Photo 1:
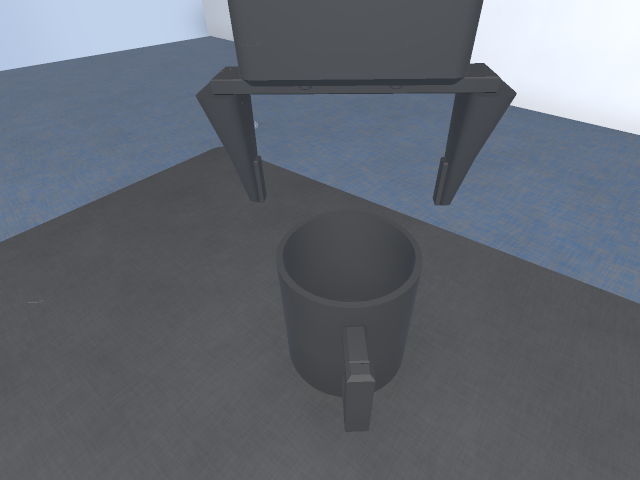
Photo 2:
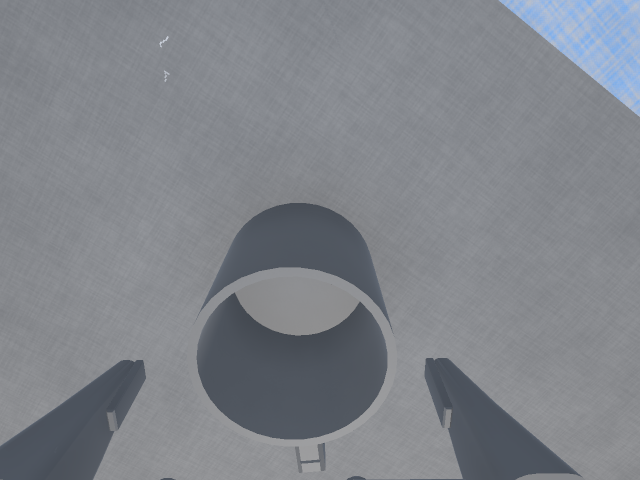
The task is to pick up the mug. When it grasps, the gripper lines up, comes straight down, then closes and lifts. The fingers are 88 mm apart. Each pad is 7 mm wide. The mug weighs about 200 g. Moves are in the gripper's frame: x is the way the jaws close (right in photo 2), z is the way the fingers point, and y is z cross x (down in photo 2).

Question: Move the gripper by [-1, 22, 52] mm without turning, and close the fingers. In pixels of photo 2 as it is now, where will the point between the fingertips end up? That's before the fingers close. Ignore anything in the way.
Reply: [292, 339]

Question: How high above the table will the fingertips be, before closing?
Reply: 53 mm

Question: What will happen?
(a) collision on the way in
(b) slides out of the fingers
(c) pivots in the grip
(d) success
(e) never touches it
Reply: d

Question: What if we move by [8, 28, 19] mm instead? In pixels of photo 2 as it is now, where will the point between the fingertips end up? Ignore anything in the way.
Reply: [311, 401]

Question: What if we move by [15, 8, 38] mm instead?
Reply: [328, 327]
